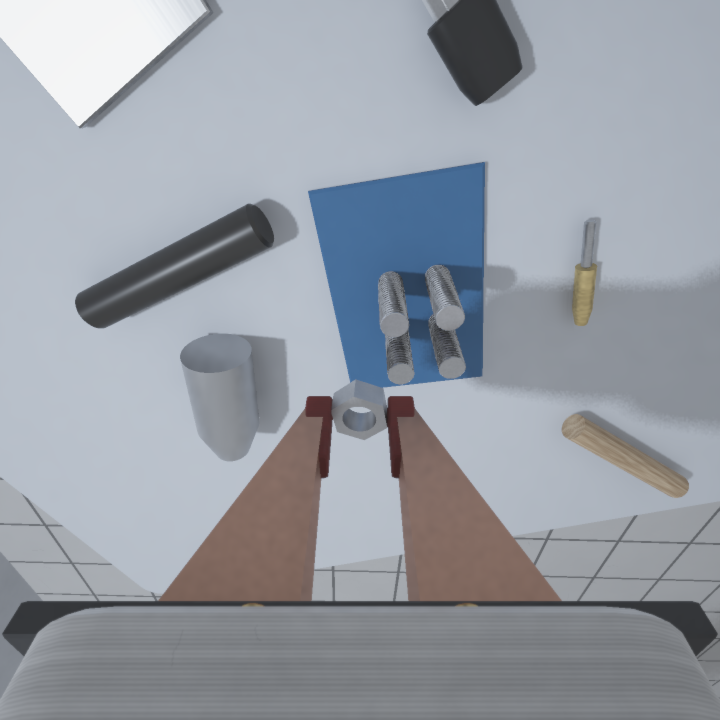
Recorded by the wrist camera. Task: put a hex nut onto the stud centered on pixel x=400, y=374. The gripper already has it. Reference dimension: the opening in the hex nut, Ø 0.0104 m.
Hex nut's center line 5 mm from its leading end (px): (360, 411)
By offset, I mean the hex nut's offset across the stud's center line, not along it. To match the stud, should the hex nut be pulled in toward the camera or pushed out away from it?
Pushed out
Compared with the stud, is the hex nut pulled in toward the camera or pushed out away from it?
Pulled in
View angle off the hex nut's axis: 42 degrees
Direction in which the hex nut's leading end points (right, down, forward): [0.07, -0.59, 0.81]
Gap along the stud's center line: 19 mm
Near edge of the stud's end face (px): (400, 364)
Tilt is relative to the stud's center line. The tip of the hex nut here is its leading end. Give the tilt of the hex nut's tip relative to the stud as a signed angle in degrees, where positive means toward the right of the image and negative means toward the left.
+3°
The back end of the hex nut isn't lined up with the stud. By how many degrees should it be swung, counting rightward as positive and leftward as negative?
+3°
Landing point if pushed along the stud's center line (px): (361, 366)
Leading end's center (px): (361, 401)
